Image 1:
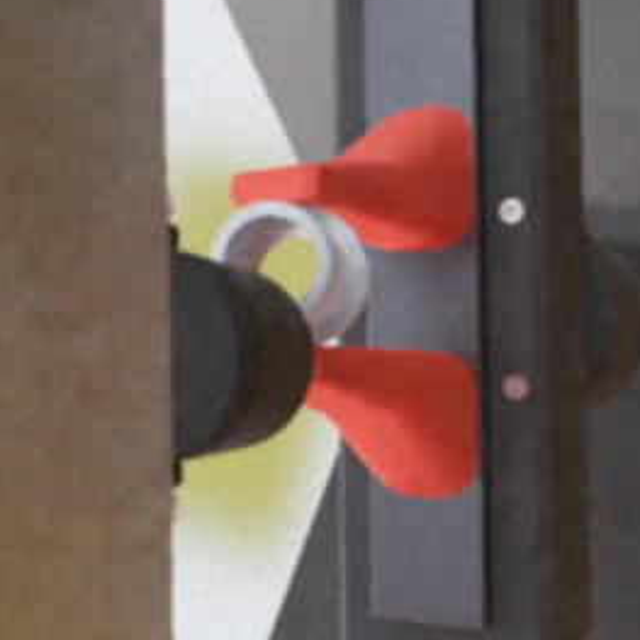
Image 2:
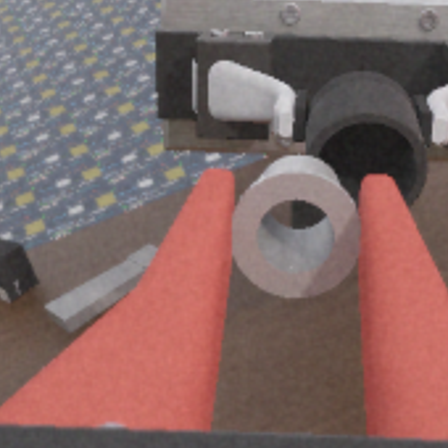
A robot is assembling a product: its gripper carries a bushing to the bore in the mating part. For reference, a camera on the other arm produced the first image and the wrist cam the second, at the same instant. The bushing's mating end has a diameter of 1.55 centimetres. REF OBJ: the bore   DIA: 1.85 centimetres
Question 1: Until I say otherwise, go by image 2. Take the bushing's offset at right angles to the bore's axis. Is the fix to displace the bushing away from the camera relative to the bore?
No
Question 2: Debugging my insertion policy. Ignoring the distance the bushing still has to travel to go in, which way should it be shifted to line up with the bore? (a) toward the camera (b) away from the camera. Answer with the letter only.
a
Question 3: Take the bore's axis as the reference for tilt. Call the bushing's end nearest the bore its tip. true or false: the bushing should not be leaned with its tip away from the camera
true
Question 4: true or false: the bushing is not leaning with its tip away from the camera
false
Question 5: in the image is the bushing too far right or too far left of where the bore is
too far left
